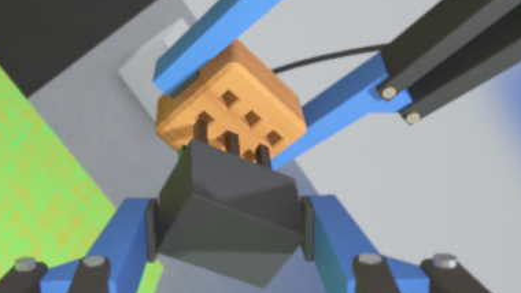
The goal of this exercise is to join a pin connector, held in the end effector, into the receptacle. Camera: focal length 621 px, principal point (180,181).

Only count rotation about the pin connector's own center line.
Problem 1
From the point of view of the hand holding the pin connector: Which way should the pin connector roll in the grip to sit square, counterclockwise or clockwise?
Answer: Counterclockwise
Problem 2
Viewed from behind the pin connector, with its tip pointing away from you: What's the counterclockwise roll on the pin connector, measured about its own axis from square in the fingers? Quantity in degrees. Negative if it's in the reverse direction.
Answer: -29
